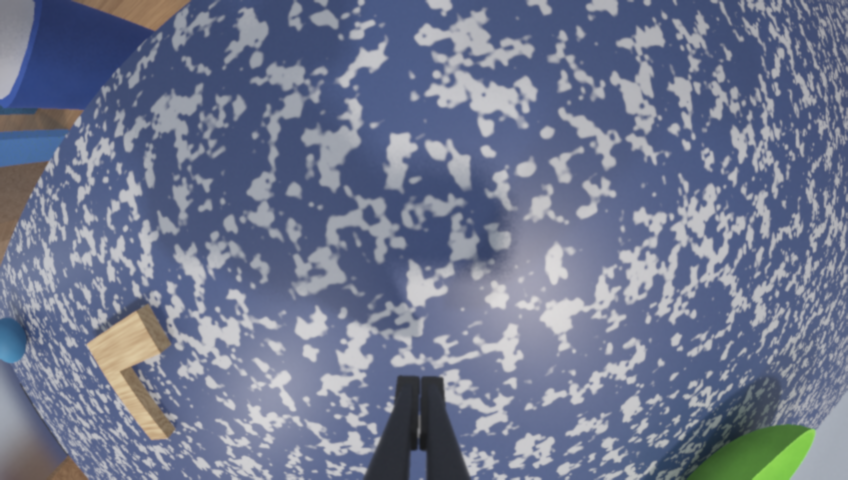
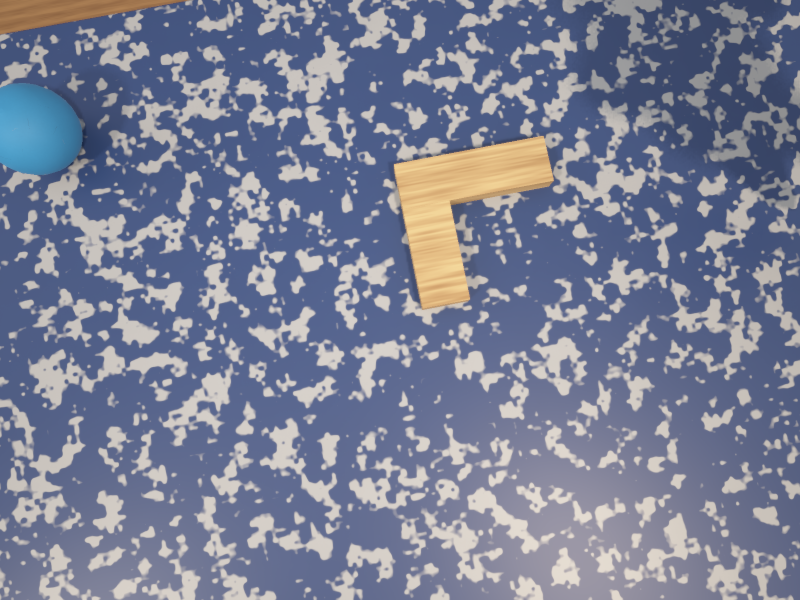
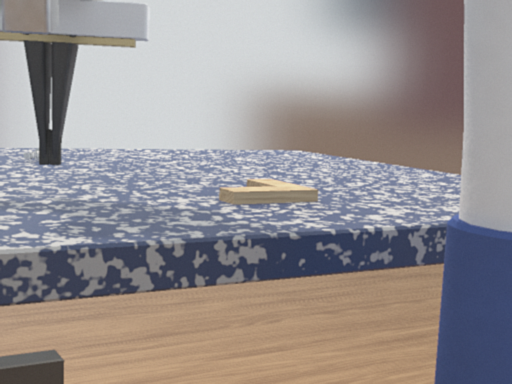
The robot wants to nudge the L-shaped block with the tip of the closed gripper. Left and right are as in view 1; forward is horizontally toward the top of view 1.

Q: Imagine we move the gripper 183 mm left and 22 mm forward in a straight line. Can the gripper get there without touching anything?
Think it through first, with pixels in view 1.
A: Path of the gripper's tip: (420, 385) to (72, 294)
Height above the table: 25 mm to 25 mm
Nothing is in the way.
Answer: Yes.
